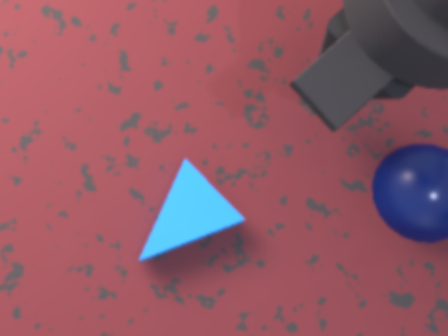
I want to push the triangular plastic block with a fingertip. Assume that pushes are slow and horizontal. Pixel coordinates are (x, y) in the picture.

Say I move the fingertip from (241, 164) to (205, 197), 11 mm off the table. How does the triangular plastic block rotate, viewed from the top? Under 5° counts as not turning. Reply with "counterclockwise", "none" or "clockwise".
none
